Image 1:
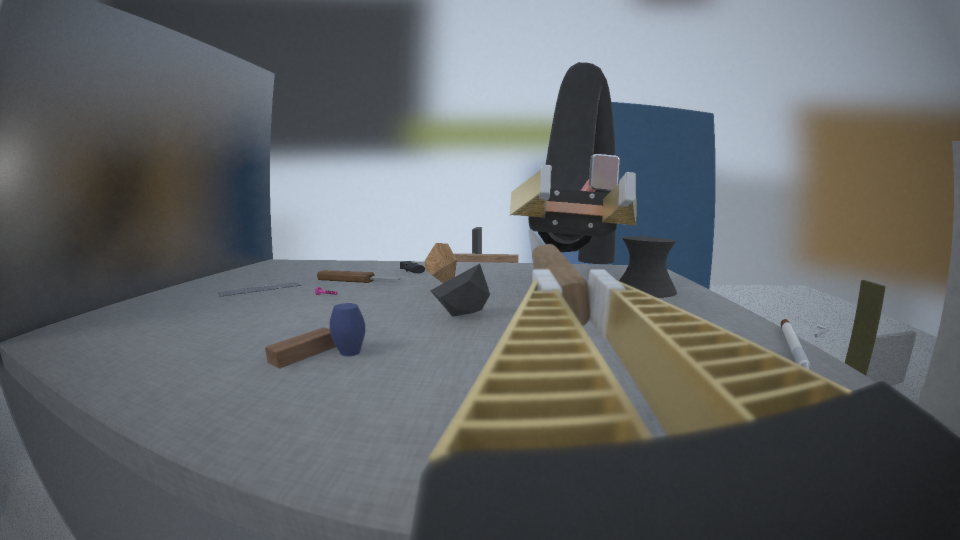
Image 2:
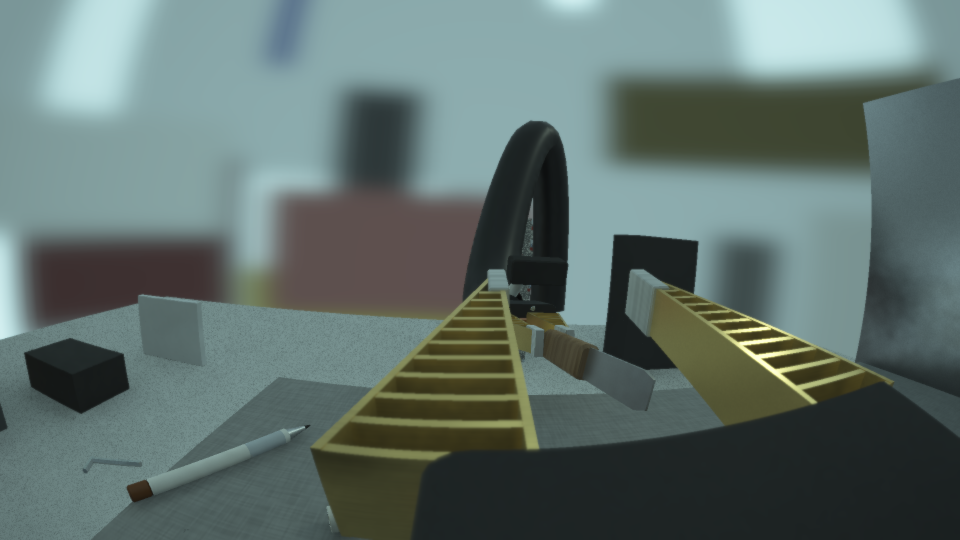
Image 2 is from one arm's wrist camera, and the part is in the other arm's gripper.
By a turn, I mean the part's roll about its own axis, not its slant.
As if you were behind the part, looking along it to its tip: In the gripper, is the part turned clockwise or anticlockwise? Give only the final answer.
anticlockwise
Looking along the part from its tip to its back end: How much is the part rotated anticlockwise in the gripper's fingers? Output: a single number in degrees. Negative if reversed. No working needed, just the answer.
-10.6
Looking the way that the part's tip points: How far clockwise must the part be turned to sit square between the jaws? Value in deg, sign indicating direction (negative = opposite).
10.6
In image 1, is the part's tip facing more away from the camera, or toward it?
away
